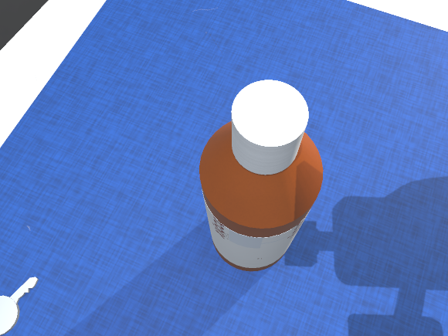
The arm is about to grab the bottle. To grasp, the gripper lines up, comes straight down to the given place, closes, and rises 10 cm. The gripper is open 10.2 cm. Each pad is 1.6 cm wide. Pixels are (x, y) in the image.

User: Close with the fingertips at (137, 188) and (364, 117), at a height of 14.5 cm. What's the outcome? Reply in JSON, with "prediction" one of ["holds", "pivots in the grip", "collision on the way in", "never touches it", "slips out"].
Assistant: {"prediction": "holds"}
